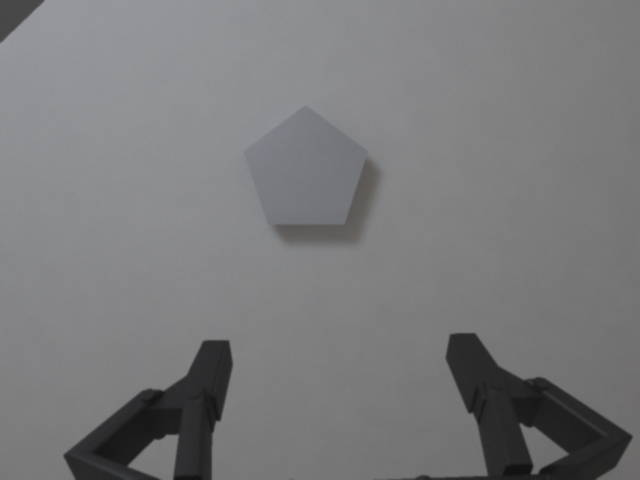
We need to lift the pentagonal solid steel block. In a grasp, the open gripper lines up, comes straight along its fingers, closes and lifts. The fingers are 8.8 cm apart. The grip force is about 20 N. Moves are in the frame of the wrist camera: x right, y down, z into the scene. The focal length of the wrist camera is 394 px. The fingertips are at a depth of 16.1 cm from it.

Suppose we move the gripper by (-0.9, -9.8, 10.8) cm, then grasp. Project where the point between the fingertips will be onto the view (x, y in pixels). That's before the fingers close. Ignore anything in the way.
(319, 161)

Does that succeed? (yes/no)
no
